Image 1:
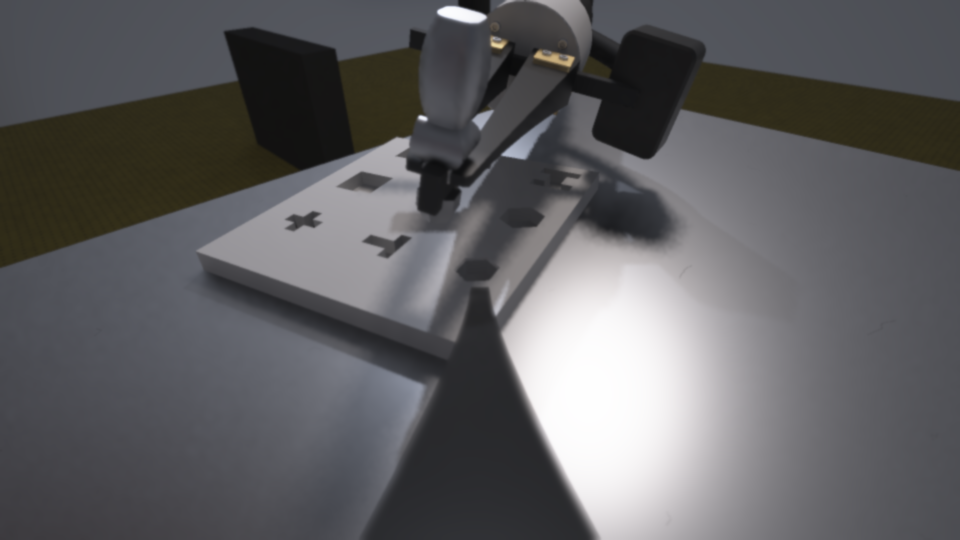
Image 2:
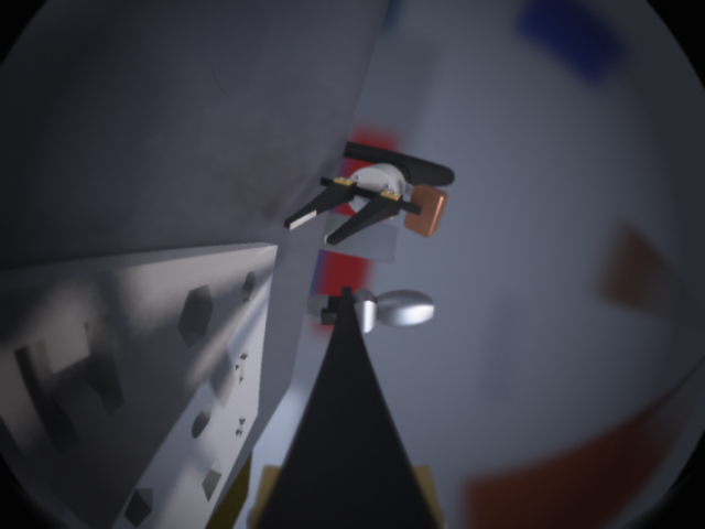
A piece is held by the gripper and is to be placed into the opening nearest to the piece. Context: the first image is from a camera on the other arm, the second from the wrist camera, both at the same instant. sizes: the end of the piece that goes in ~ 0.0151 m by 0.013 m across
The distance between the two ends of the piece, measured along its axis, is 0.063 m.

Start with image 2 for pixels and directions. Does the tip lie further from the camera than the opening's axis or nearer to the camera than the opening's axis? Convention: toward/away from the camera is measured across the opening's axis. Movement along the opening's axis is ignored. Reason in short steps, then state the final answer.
Image 2: tip at [308, 309], opening at [249, 287]
Image 1: tip at [436, 215], opening at [476, 269]
Let g be the gap along the axis, d the offset away from image 2's camera, and s the offset downward in image 2
s ≈ 3.7 mm
In image 2 it looks 31.7 mm out along the axis: 0.94 g + 0.33 d - 0.01 s = 31.7
In image 1 it looks -13.3 mm across the axis (right is positive): -0.72 d - 0.7 s = -13.3
Solving: g = 28.5 mm, d = 14.9 mm
Answer: further
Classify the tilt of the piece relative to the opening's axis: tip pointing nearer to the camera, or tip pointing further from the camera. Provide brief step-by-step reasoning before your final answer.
If it were straight, the piece would be seen about 85° from end-on
It's seen about 81° from end-on
Its tail end leans 85 - 81 = 4° nearer to the camera, so its tip points further from the camera
Answer: further
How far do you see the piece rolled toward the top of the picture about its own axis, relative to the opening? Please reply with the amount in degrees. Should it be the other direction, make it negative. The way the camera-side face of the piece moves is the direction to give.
-9
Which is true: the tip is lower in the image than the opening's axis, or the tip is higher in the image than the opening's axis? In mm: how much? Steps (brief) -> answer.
Tip at [308, 309], opening at [249, 287]
Gap along the axis ≈ 28.4 mm
Pushed straight in, it lands at [256, 296]
Its miss has a component of 7.4 px toward the bottom of the picture
Scale that way ≈ 1.99 px/mm
Offset = 7.4 / 1.99 = 3.7 mm
Answer: 3.7 mm lower
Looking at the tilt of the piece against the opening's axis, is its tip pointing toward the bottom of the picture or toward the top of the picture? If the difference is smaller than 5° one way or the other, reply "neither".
down
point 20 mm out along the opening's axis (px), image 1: [475, 224]
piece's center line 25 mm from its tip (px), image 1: [445, 149]
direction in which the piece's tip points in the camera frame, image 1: [-0.16, 0.75, 0.64]
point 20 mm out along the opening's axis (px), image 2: [289, 297]
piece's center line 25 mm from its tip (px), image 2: [357, 309]
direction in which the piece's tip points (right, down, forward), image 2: [-1.00, 0.00, 0.00]
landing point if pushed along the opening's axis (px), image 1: [442, 281]
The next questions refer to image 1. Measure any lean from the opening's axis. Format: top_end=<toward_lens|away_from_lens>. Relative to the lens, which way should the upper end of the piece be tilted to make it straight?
top_end=away_from_lens
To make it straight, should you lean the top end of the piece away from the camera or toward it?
away
